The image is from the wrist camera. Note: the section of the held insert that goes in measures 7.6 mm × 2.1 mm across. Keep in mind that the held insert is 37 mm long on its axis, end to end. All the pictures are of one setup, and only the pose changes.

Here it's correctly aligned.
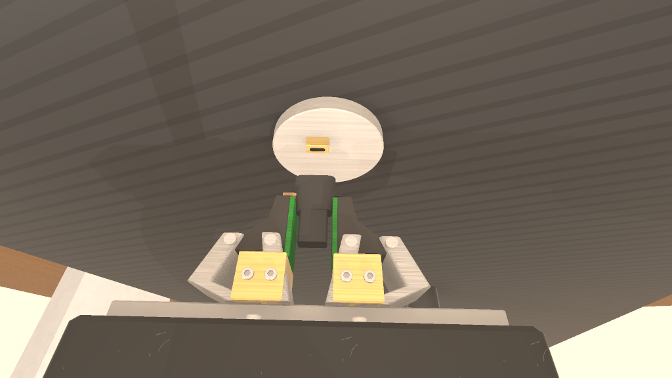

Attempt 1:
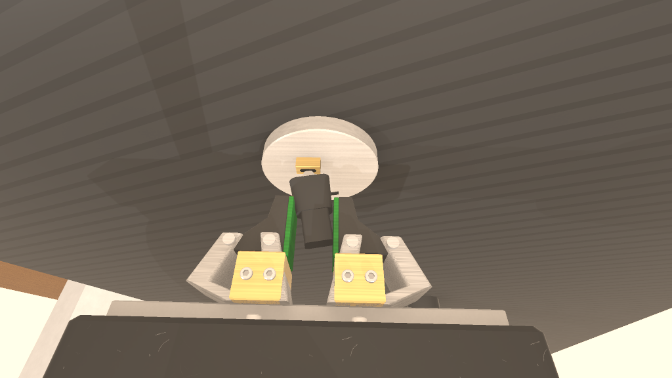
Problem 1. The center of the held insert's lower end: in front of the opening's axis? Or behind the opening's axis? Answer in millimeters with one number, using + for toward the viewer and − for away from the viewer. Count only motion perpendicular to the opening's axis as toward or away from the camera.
0
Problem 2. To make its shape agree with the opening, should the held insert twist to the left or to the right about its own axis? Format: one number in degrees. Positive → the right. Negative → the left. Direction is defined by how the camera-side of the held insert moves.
-1
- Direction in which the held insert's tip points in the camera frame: [-0.16, -0.82, 0.55]

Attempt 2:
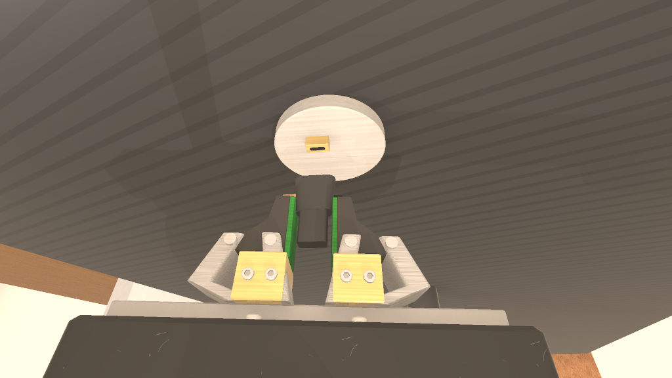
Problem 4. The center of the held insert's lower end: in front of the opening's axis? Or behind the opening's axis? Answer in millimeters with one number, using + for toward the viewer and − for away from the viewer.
0
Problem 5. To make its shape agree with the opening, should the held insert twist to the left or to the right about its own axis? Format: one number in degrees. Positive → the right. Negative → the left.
0
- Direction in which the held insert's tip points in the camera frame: [0.02, -0.83, 0.55]

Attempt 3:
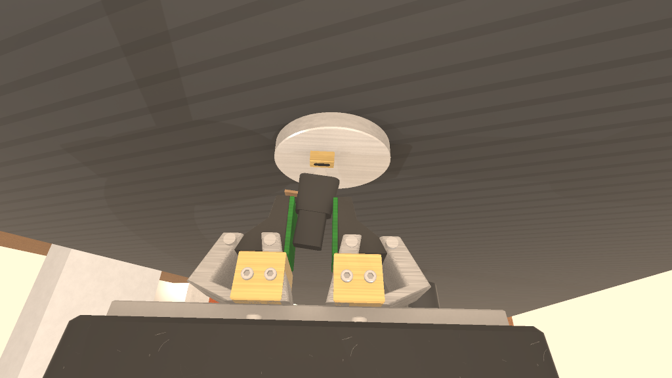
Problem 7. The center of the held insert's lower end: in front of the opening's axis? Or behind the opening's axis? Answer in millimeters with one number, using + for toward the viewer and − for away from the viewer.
2
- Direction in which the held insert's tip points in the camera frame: [0.15, -0.89, 0.43]
